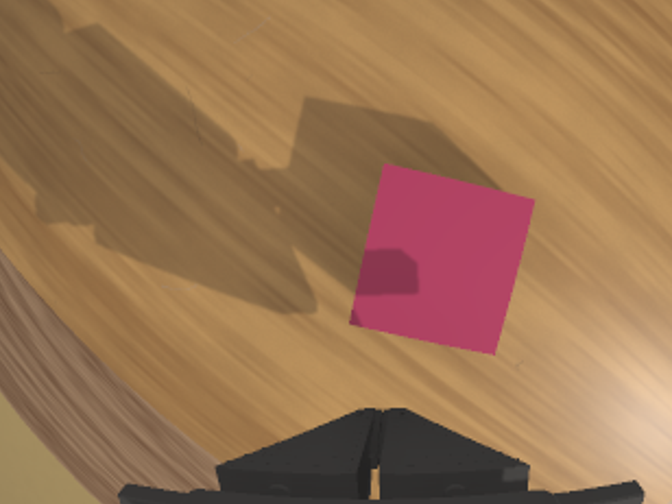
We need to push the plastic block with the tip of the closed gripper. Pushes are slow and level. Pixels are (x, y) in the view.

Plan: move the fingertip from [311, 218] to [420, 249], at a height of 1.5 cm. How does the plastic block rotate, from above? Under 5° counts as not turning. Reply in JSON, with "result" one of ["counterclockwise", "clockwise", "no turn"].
{"result": "no turn"}
